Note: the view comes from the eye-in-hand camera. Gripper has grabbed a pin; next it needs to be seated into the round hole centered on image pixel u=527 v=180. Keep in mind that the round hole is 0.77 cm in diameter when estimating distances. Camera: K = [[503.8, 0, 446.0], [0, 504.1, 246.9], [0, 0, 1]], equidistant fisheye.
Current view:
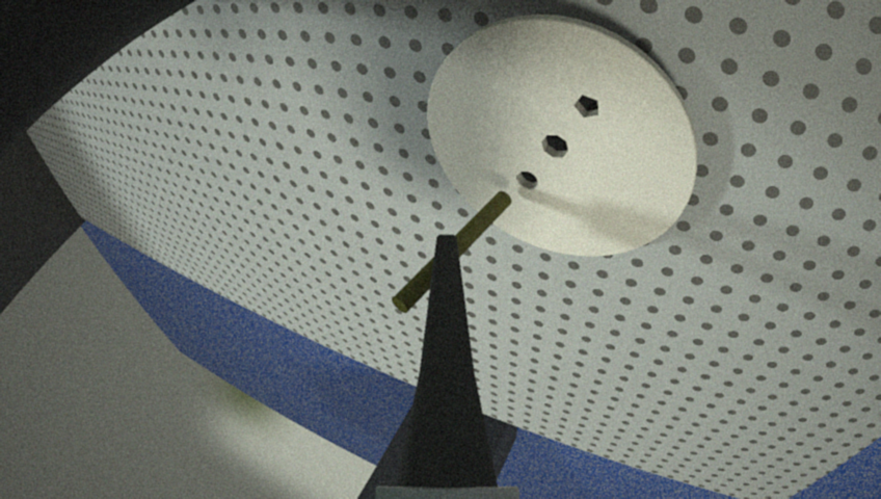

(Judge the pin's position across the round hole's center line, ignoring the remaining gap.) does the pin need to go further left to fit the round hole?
no
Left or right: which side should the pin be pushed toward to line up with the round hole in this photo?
right
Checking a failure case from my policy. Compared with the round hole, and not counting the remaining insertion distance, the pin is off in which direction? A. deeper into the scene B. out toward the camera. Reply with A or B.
A
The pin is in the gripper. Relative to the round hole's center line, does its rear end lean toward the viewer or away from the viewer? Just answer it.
away
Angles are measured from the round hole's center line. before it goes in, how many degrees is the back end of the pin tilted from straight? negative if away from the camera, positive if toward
-3°
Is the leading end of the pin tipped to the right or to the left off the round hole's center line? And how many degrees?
right, 11 degrees
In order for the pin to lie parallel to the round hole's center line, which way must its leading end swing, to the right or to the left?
left
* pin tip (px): (504, 198)
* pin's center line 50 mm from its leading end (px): (415, 289)
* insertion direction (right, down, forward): [0.44, -0.69, 0.58]
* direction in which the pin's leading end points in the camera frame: [0.61, -0.61, 0.51]
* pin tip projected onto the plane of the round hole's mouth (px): (510, 187)
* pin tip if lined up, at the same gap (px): (521, 191)
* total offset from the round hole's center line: 8.2 mm
